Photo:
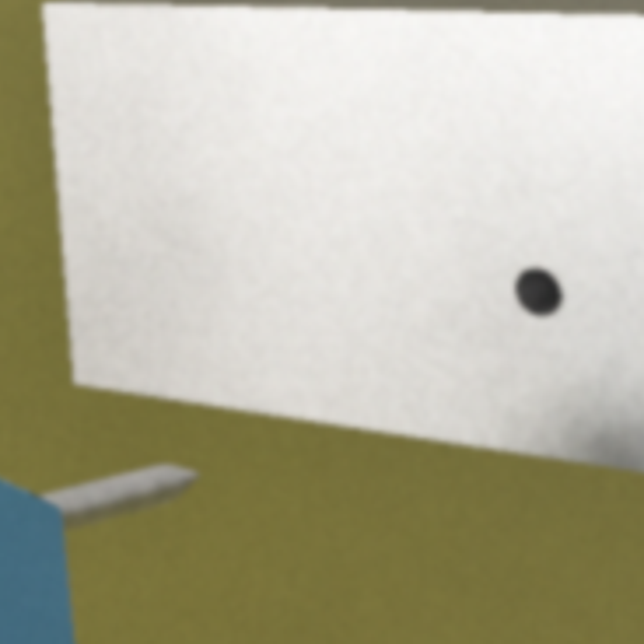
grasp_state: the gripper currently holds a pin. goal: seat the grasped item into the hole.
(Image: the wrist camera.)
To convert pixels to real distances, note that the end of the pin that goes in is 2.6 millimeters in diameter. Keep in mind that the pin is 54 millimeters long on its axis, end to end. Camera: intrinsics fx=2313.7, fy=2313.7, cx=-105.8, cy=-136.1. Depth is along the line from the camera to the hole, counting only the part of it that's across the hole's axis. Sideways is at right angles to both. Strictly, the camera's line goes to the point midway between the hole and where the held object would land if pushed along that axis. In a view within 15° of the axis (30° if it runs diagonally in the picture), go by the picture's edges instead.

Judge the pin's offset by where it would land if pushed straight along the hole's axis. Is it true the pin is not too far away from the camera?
No
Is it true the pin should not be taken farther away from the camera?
Yes
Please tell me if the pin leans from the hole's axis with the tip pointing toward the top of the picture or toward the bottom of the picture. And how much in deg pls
8° down
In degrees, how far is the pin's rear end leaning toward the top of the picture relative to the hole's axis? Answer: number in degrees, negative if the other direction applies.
8
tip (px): [197, 475]
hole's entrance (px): [538, 292]
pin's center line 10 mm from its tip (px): [115, 496]
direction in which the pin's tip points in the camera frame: [0.65, 0.05, 0.76]
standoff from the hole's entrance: 17 mm
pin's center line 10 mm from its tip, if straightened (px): [115, 520]
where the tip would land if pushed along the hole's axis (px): [318, 407]
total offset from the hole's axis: 22 mm
